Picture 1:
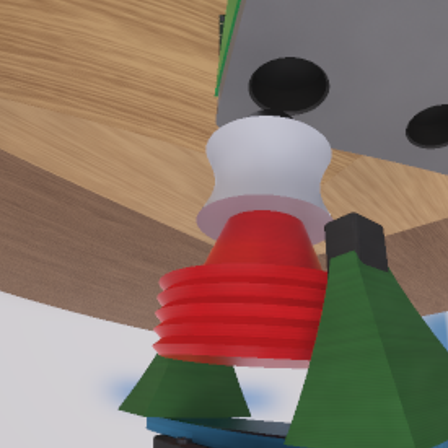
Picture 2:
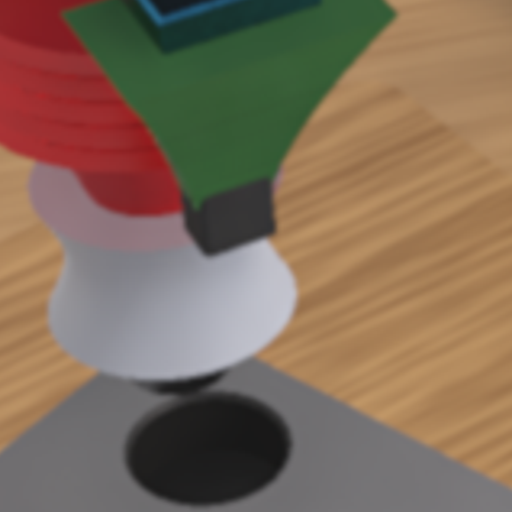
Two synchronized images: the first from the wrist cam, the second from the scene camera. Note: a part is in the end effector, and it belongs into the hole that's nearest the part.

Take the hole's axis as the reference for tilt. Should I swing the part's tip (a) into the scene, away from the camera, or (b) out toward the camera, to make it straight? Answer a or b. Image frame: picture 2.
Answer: a

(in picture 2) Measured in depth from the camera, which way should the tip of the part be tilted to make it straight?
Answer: Away from the camera

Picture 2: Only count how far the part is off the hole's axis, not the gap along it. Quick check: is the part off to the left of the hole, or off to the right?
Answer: It's off to the left.

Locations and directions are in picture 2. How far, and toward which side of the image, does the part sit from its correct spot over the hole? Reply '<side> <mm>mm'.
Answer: left 3mm

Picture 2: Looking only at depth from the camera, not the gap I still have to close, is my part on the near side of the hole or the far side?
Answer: It's on the far side.

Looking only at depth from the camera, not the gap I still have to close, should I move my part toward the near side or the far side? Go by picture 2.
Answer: Toward the near side.
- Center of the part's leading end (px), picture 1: (270, 125)
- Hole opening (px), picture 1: (289, 88)
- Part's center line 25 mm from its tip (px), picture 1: (267, 191)
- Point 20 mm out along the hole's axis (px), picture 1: (291, 133)
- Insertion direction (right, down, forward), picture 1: [0.01, -0.91, 0.41]
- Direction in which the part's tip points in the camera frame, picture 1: [0.05, -0.93, 0.37]
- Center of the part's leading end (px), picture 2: (179, 362)
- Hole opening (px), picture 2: (208, 447)
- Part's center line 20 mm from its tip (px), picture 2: (167, 262)
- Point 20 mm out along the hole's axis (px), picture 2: (199, 354)
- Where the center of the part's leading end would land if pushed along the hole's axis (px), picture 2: (184, 411)
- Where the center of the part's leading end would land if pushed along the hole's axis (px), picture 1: (269, 103)
